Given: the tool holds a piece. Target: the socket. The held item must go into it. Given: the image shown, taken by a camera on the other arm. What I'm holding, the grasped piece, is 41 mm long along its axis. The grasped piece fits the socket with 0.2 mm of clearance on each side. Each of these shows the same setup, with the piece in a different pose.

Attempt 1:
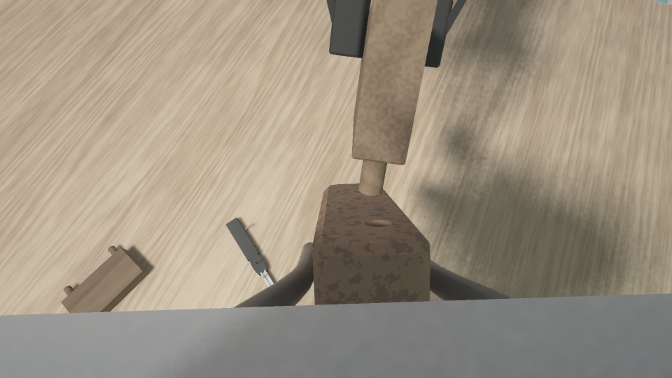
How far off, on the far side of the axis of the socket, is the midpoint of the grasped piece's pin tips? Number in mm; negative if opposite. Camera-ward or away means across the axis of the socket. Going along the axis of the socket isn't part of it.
5.4
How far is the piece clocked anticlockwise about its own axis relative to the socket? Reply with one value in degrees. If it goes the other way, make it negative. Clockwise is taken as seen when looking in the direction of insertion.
-3
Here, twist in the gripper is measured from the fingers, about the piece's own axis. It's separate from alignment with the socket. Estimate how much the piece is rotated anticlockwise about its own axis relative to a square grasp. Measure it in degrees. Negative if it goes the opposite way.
10
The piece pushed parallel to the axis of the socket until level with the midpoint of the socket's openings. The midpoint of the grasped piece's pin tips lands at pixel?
(367, 200)
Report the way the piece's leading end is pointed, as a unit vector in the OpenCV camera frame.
[-0.12, 0.93, 0.34]

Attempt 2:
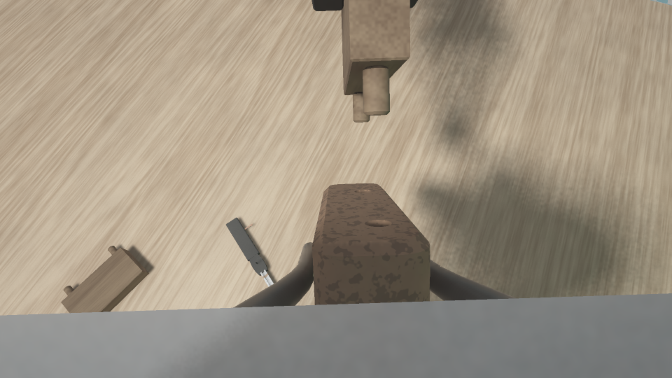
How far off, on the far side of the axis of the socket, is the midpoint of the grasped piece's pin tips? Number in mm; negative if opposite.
0.0
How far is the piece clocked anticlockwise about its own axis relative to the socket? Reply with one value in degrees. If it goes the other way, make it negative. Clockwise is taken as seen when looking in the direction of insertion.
0
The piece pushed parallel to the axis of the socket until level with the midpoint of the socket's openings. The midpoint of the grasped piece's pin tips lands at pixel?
(369, 203)
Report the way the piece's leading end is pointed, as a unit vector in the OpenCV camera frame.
[0.03, 0.99, 0.15]

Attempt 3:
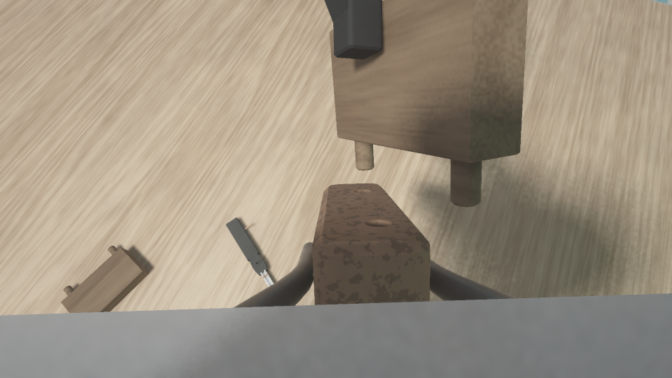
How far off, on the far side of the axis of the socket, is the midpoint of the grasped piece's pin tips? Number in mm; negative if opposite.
-9.1
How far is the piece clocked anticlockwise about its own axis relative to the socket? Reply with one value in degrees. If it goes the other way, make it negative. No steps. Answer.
22
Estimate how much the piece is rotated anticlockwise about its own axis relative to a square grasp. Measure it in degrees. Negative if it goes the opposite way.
0
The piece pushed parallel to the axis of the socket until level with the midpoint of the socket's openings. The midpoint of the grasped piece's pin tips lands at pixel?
(404, 210)
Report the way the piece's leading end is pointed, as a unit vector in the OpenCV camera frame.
[0.08, 0.97, 0.24]

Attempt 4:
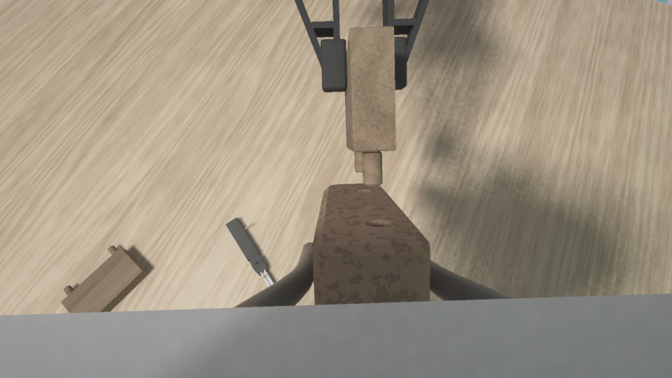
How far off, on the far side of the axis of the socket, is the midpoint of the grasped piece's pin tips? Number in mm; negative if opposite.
22.9
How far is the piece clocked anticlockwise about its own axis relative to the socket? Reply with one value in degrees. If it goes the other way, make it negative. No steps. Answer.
0
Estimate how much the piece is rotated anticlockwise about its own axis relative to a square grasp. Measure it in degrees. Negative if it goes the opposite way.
0
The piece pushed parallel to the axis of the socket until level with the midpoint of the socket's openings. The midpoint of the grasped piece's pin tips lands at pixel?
(366, 190)
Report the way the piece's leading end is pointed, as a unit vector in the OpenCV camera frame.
[0.04, 0.99, 0.12]

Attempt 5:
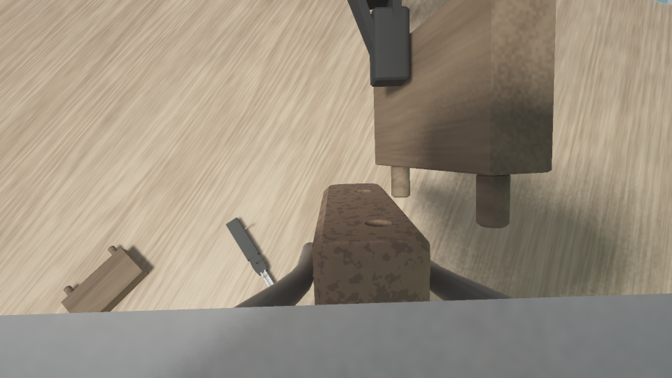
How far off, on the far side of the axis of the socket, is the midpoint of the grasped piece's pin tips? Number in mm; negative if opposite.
-11.7
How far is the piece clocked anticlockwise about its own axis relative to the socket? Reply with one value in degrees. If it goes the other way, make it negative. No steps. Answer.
12
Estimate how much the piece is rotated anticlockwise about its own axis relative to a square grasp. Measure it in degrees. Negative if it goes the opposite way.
12
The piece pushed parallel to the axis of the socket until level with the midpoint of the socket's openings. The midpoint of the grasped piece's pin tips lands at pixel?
(435, 213)
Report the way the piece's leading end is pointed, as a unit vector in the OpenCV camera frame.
[0.03, 0.99, 0.10]
